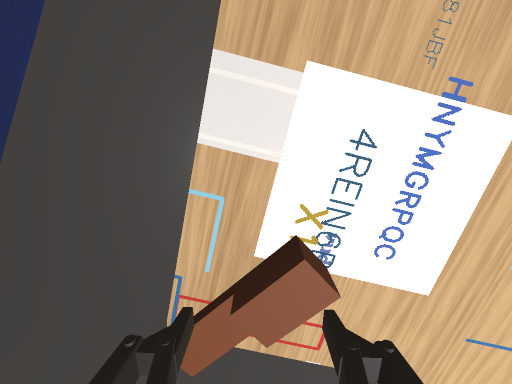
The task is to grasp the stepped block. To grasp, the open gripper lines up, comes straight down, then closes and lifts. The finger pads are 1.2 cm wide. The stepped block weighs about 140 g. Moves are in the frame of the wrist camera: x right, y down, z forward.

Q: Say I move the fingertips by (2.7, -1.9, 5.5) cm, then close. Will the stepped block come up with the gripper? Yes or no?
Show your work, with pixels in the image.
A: Open fingertips: (248, 252) and (337, 253)
Their height above the table: 1.7 cm
Way in: clear.
The fingers overlap it by 2.0 cm from their tips.
They meet a corner or a slope.
That's too steep for friction to hold.
Answer: No

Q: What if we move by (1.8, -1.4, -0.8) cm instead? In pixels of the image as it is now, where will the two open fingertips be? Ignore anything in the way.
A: (225, 296) and (364, 299)

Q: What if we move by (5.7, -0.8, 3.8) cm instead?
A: (291, 275) and (390, 277)
